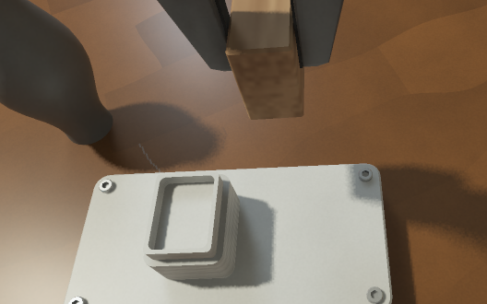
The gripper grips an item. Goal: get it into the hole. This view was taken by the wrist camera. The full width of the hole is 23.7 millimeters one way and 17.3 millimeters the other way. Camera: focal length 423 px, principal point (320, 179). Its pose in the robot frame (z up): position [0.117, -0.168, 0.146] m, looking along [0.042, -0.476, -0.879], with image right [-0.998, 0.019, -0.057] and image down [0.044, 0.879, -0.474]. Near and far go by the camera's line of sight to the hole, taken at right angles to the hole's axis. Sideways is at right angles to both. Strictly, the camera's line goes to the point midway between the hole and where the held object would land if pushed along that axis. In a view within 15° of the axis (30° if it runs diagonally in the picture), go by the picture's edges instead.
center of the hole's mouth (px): (182, 211)
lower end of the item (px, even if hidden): (278, 89)
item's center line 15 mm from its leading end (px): (268, 51)
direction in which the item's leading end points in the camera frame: [0.07, 0.48, 0.87]
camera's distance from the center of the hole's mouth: 13.4 cm
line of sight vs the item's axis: 42 degrees
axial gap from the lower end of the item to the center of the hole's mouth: 17.3 mm
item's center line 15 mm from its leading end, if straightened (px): (269, 52)
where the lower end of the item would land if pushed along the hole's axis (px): (285, 124)
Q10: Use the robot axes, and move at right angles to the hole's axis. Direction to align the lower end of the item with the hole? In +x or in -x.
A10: +x
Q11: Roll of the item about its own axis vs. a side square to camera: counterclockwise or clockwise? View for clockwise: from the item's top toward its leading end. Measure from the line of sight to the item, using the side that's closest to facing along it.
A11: clockwise
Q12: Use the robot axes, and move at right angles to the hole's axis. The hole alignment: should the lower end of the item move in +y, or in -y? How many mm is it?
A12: +y, 29.9 mm
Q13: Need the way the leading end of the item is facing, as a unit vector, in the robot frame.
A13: [-0.02, 0.01, -1.00]
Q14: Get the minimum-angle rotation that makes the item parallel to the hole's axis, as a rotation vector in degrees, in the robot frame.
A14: [0, -1, 0]
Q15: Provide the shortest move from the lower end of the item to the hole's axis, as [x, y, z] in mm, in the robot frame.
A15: [30.4, 29.9, 0.0]
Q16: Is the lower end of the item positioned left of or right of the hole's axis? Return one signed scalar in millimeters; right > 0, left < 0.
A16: 40.2
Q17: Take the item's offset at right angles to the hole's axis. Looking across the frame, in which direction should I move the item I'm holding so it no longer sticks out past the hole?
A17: To the left.
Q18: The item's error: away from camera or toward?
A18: Away from the camera.
